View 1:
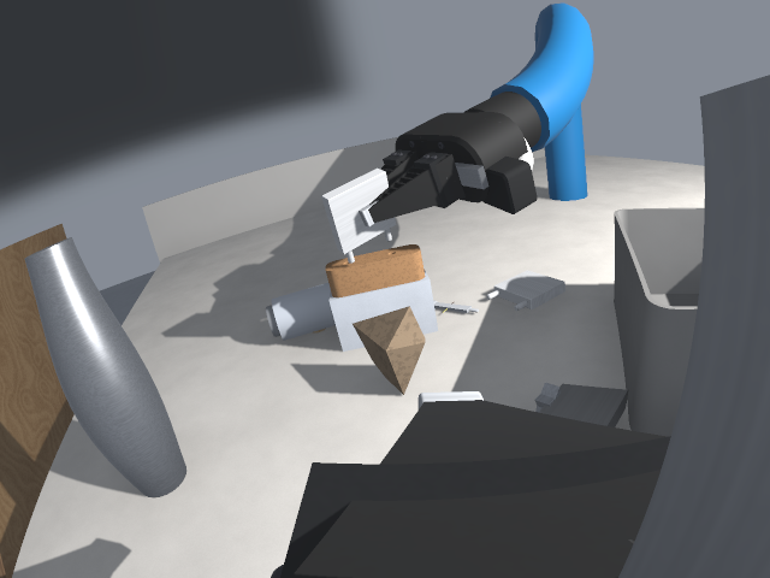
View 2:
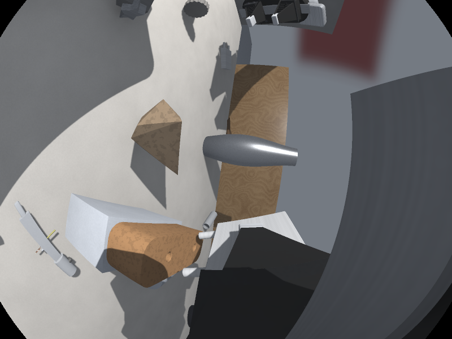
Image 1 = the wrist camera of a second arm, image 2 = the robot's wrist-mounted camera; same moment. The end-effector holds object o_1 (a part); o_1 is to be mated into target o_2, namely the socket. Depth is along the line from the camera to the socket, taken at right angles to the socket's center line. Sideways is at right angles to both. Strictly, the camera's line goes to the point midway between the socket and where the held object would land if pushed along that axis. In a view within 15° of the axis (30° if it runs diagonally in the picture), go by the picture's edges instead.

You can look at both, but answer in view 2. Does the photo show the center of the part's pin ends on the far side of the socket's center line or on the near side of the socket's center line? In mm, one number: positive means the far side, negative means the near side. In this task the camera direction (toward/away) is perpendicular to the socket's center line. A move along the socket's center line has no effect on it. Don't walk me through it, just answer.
-2.8
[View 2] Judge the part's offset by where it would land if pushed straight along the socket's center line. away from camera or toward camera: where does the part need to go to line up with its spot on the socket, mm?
away from camera, 2.8 mm
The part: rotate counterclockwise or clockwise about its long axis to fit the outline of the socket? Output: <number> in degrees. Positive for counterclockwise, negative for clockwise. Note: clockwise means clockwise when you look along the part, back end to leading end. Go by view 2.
-28
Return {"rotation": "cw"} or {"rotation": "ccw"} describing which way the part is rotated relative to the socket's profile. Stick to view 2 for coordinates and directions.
{"rotation": "ccw"}
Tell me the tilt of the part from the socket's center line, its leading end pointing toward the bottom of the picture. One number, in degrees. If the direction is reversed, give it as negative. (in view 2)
20
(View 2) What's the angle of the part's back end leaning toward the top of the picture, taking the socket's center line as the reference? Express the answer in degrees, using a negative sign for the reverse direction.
20
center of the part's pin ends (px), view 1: (370,250)
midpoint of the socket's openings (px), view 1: (369,258)
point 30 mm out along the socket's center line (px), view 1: (360,218)
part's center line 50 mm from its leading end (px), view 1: (355,190)
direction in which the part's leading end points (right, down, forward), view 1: [0.17, 0.72, 0.67]
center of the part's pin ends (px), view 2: (192,251)
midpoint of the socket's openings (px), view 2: (183,251)
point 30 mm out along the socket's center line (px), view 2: (235,266)
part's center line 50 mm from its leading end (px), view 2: (286,238)
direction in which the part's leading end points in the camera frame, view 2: [-0.98, 0.19, 0.11]
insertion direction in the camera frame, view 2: [-0.96, -0.14, 0.24]
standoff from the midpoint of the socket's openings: 5.9 mm
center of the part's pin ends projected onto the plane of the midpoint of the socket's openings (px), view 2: (182,248)
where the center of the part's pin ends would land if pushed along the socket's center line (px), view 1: (372,258)
